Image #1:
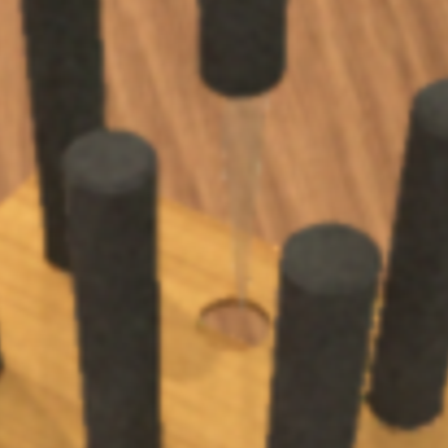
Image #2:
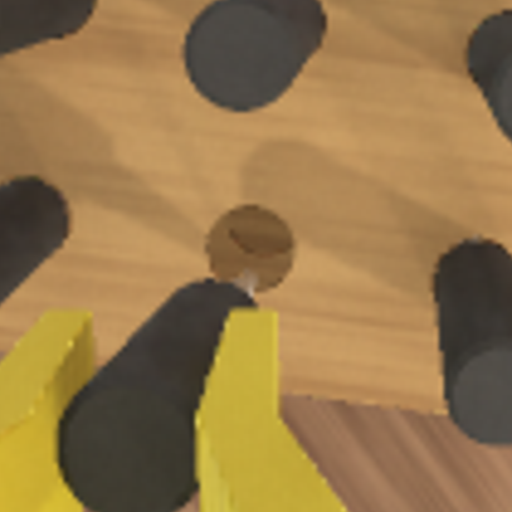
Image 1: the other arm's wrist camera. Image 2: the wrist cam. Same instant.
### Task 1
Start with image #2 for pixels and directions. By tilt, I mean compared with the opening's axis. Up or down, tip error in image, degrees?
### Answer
Down 5°

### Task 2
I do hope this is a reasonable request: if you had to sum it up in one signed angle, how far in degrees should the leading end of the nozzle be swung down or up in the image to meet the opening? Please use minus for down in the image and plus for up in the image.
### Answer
+5°

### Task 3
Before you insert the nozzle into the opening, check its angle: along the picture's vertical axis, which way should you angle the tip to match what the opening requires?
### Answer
Up

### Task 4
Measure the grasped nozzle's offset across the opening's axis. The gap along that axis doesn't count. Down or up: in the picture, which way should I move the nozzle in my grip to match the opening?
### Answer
up
